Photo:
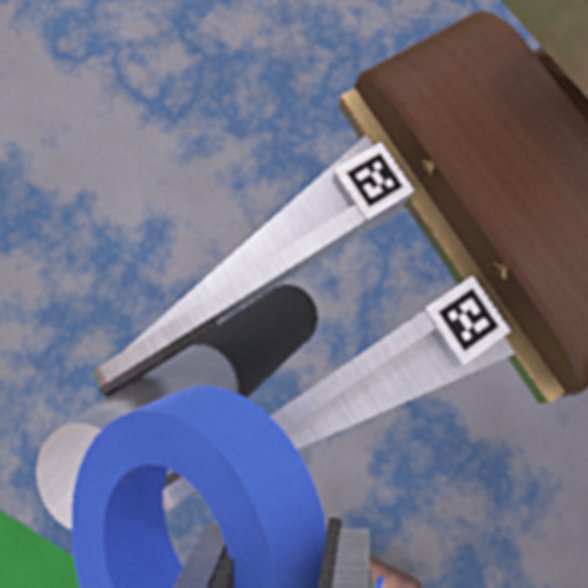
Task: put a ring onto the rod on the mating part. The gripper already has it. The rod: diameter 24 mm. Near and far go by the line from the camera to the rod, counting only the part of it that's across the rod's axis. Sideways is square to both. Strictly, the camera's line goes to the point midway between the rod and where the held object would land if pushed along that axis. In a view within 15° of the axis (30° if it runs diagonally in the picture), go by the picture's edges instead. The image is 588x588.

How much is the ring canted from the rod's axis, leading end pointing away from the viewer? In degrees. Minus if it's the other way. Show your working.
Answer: If it were straight, the ring would be seen about 36° from end-on
It's seen about 48° from end-on
Its back end leans 48 - 36 = 12° away from the viewer, so its leading end points toward the viewer
So: -12

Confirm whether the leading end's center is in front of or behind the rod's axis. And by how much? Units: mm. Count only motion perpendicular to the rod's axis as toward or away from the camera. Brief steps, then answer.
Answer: Leading end at [222, 518], rod at [82, 477]
Gap along the axis ≈ 23.5 mm
Pushed straight on, it lands at [268, 460]
Its miss has a component of 159.4 px toward the viewer
Scale that way ≈ 4.17 px/mm
Offset = 159.4 / 4.17 = 38.2 mm
So: 38.2 mm in front

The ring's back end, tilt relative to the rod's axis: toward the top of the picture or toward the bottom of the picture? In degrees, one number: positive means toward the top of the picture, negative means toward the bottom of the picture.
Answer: 12
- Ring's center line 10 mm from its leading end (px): [182, 545]
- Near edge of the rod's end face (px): [116, 444]
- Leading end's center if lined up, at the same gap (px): [10, 534]
